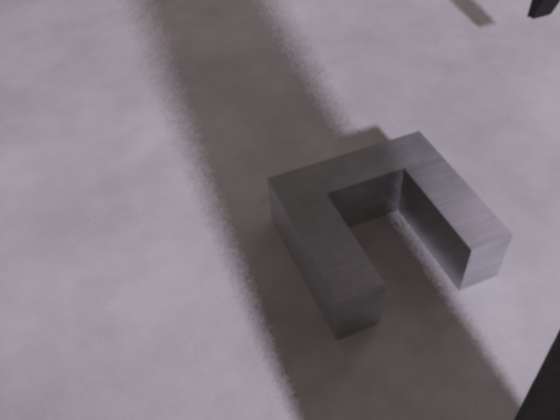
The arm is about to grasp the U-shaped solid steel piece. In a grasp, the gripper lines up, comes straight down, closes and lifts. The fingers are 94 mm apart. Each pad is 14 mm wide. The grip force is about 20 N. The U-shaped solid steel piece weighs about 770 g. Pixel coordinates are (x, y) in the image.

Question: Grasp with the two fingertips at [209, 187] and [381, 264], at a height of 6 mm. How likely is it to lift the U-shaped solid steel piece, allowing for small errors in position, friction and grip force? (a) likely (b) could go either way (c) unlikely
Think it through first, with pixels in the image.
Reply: Way in: clear.
The fingers overlap it by 22 mm from their tips.
Width at the pads: 40 mm
Once gripped, the pads press on it about 20° from head-on.
Weight: about 770 g
Center of mass: [375, 218], 30 mm horizontally from the middle of where it's gripped
The pads can hold that.
Answer: a
